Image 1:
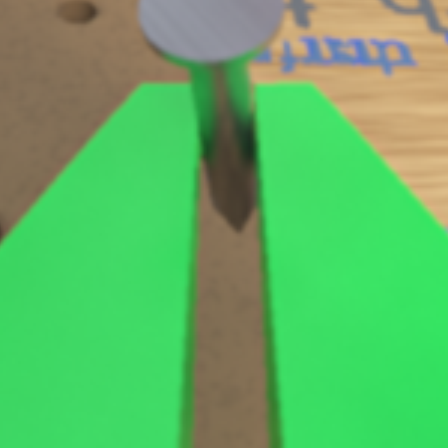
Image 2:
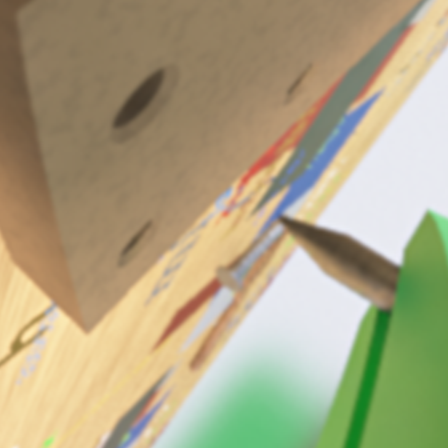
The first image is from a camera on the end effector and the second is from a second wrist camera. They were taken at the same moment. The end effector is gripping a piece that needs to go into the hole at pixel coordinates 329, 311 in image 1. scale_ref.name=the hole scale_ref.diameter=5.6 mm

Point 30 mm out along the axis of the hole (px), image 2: (366, 429)
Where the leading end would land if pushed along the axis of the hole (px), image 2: (204, 153)
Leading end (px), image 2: (279, 217)
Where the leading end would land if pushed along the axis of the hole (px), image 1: (225, 280)
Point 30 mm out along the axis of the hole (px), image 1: (411, 134)
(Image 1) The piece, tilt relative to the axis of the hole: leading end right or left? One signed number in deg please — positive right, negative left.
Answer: 9
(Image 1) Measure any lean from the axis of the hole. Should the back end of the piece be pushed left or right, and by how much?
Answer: Right, 9°
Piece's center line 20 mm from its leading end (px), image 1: (224, 114)
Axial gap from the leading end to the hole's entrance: 9.9 mm
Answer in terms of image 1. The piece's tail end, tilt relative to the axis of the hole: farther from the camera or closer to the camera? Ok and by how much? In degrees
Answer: 10° closer
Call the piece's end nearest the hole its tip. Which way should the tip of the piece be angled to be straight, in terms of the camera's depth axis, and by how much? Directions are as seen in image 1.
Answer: Toward the camera, 10°
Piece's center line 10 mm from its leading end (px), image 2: (364, 271)
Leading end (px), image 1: (239, 230)
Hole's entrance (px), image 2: (140, 241)
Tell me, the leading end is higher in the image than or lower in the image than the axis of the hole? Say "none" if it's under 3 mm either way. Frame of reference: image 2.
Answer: Higher
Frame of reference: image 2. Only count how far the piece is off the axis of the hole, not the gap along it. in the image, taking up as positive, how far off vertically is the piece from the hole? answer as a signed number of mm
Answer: +11.1 mm
